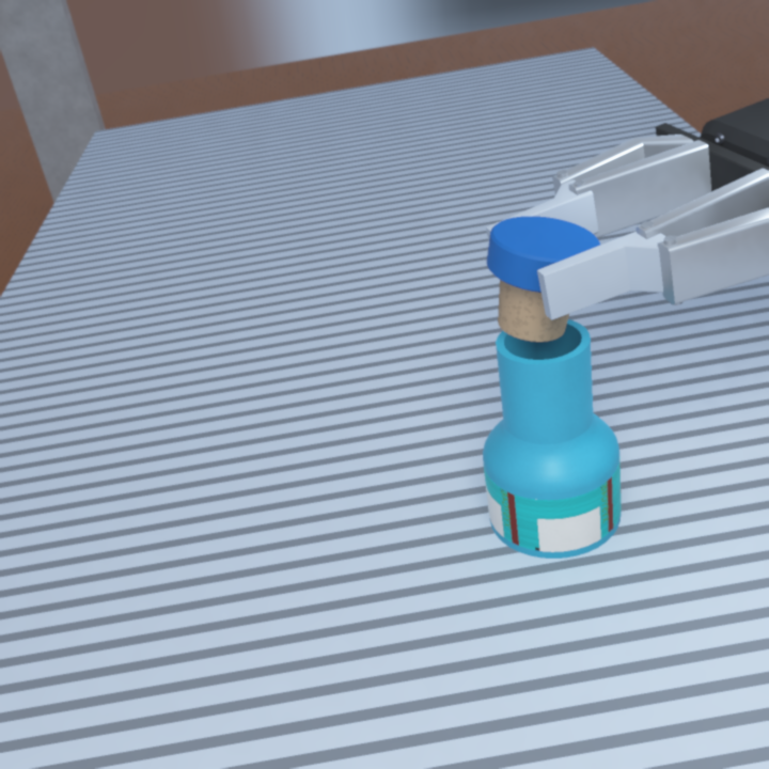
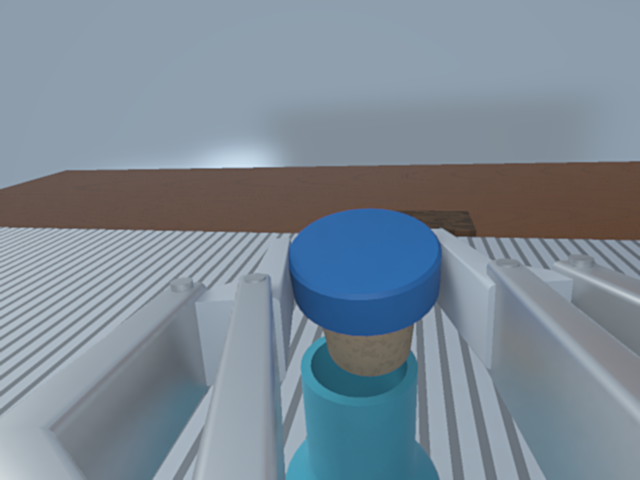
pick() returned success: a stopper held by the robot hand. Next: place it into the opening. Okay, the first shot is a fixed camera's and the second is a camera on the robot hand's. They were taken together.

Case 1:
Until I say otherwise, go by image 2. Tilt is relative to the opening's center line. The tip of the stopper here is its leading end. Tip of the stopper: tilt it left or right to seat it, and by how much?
Left by 2°
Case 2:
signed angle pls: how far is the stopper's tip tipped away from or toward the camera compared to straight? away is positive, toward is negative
+12°
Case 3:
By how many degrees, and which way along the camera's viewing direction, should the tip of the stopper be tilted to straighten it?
12° toward the camera
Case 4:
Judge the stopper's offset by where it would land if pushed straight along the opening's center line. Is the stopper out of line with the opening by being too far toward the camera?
No
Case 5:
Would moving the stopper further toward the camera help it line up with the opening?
Yes
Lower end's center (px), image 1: (531, 324)
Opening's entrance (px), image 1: (542, 339)
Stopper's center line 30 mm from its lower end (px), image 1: (542, 256)
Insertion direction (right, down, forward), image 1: [0.14, 0.84, 0.53]
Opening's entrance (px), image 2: (358, 362)
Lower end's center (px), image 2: (368, 341)
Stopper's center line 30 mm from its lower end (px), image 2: (363, 268)
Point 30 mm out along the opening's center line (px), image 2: (356, 279)
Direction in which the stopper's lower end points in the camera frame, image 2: [0.12, 0.84, 0.54]
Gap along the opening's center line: 5.8 mm
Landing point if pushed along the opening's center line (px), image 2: (369, 356)
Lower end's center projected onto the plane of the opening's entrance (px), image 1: (532, 337)
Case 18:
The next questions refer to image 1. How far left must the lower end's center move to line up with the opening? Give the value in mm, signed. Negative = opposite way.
-4.1
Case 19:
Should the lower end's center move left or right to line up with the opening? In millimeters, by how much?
Right, 4.1 mm
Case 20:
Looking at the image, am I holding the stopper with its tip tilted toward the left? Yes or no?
Yes
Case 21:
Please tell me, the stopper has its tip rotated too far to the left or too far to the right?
Too far to the left.
